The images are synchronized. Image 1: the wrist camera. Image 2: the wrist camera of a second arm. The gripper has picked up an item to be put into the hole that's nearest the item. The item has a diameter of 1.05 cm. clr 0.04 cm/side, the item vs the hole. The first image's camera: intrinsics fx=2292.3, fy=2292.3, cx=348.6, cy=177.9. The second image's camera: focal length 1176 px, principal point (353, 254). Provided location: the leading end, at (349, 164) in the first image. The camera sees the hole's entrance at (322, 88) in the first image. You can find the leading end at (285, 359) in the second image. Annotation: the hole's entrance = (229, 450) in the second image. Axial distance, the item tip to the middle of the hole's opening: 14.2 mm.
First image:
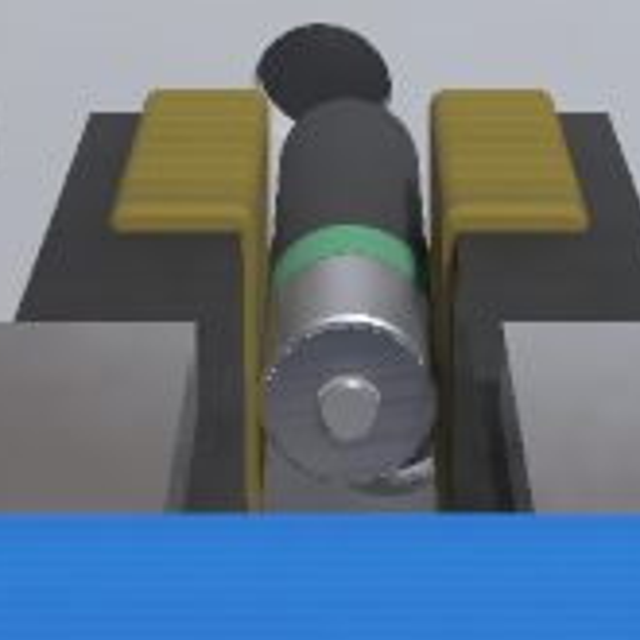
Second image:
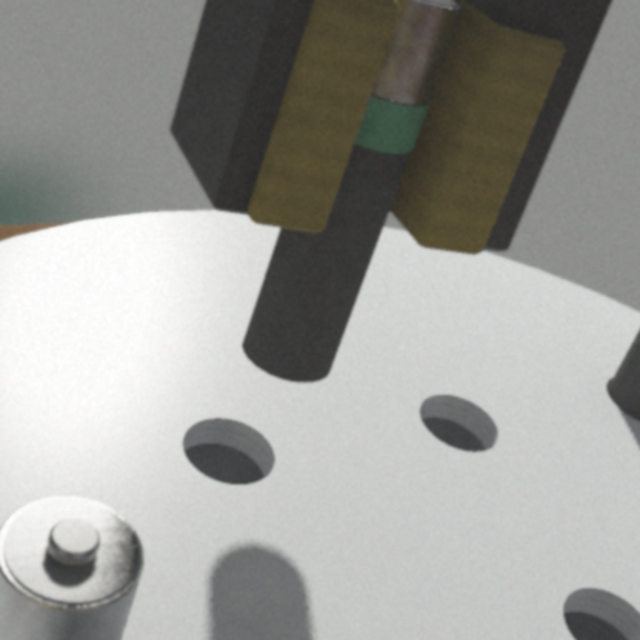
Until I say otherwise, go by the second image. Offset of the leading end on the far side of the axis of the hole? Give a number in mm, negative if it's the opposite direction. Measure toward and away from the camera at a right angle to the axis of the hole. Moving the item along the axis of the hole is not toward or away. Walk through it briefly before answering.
The second image: leading end at (285, 359), hole at (229, 450)
The first image: leading end at (349, 164), hole at (322, 88)
Let g be the gap along the axis, d the offset away from the second image's camera, and s the offset to the right in the second image
s ≈ 2.7 mm
In the second image it looks 11.6 mm out along the axis: 0.75 g + 0.66 d - 0.01 s = 11.6
In the first image it looks 5.3 mm out along the axis: 0.4 g - 0.87 d + 0.27 s = 5.3
Solving: g = 14.3 mm, d = 1.3 mm
Answer: 1.3
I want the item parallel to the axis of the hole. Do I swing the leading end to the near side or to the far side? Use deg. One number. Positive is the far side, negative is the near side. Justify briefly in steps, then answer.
If it were straight, the item would be seen about 54° from end-on
It's seen about 62° from end-on
Its back end leans 62 - 54 = 8° to the far side, so its leading end points to the near side
Answer: 8
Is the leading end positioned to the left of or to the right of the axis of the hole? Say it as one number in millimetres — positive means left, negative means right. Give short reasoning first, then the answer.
Leading end at (285, 359), hole at (229, 450)
Gap along the axis ≈ 14.2 mm
Pushed straight in, it lands at (253, 450)
Its miss has a component of 22.7 px right
Scale that way ≈ 8.44 px/mm
Offset = 22.7 / 8.44 = 2.7 mm
Answer: -2.7
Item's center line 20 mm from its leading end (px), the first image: (348, 256)
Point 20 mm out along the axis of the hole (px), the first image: (302, 196)
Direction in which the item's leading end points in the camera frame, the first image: [0.00, -0.32, 0.95]
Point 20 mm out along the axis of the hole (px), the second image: (274, 318)
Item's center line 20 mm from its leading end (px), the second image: (340, 202)
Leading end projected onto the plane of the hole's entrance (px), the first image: (359, 88)
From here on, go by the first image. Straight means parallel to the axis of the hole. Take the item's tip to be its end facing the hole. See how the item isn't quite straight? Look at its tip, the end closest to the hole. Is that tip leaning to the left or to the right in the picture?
Left
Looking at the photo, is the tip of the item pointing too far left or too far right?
It's pointing too far left.
